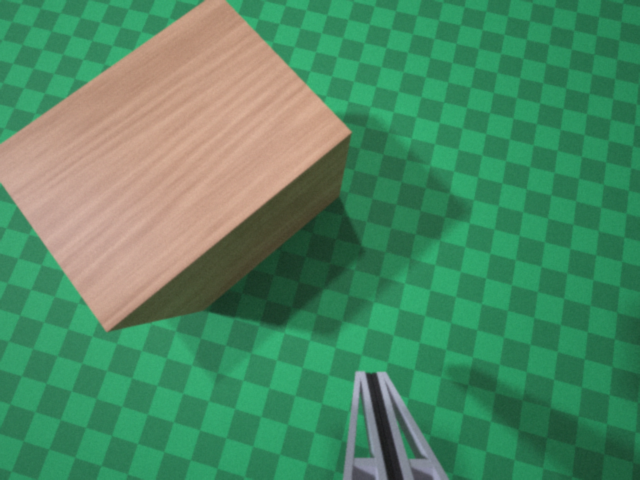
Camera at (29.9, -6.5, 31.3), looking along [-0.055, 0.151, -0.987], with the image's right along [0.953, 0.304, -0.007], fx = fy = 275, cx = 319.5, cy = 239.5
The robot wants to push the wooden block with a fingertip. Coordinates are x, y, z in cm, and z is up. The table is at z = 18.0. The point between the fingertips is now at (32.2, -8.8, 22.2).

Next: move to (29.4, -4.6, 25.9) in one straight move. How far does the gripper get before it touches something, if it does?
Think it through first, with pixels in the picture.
Path of the gripper's tip: (370, 378) to (328, 184)
Height above the table: 4.2 cm to 7.9 cm
Nothing is in the way.
Answer: All the way
